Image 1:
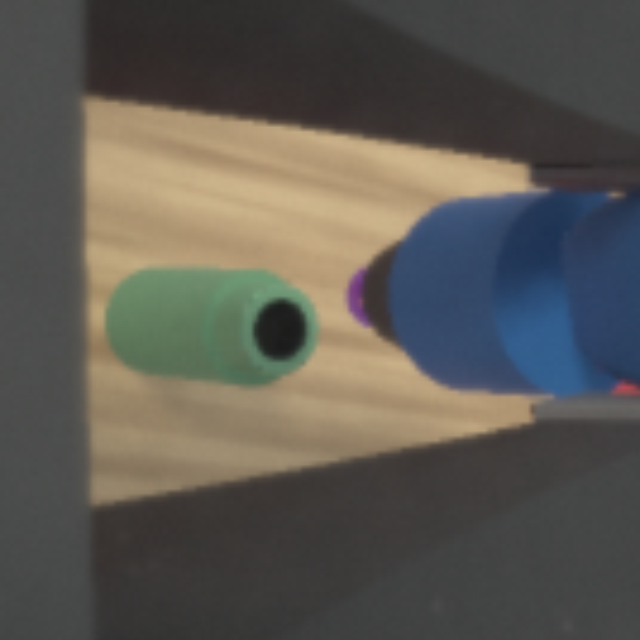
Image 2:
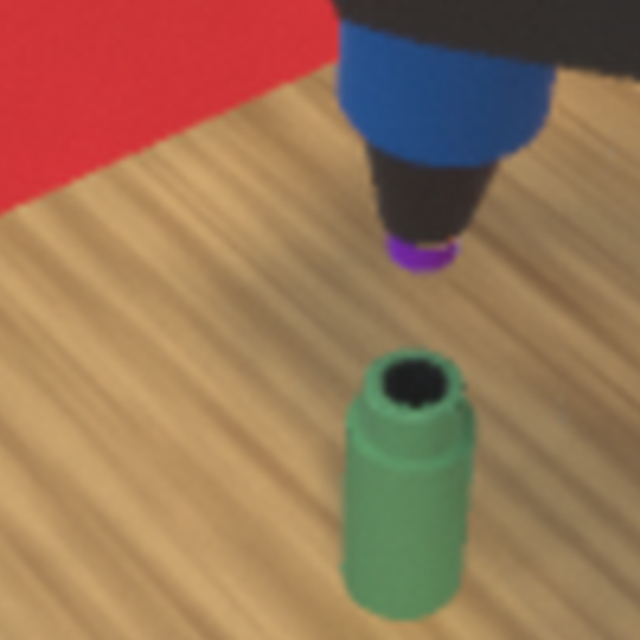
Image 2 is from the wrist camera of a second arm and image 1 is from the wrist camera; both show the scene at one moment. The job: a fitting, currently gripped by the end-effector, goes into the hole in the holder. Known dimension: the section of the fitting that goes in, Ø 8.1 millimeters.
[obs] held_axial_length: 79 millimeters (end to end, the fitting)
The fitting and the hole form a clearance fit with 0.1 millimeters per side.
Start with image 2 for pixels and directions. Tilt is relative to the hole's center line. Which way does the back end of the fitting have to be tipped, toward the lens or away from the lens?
Away from the lens
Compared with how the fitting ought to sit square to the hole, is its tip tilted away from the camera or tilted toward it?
Away from the camera
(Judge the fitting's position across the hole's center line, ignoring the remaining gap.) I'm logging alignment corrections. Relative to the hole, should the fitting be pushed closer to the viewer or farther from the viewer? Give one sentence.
It should be pushed farther from the viewer.
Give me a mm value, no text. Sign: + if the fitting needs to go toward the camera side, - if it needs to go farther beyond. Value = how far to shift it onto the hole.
-7
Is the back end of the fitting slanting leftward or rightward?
It slants rightward.
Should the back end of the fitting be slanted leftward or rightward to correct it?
It should be slanted leftward.
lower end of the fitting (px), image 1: (373, 296)
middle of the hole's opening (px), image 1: (281, 329)
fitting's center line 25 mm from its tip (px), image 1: (478, 294)
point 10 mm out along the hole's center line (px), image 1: (318, 332)
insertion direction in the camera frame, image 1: [-0.68, -0.02, 0.73]
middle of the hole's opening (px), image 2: (414, 382)
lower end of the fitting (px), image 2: (421, 248)
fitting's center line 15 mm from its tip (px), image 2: (434, 152)
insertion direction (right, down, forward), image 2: [-0.02, 0.69, 0.72]
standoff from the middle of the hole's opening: 29 mm
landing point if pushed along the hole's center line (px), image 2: (409, 420)
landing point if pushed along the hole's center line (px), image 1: (258, 291)
